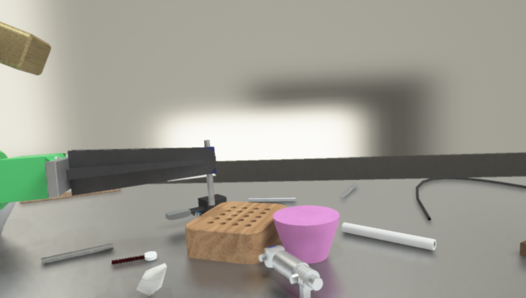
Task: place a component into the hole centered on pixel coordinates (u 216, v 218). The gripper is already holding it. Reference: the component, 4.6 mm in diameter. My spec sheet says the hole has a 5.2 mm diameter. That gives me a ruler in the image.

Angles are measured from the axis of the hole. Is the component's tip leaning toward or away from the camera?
It's leaning toward the camera.
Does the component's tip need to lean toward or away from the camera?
It needs to lean away from the camera.
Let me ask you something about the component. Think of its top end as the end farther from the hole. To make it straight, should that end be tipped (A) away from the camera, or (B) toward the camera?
B
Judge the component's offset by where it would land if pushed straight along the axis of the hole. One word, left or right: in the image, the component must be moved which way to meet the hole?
right
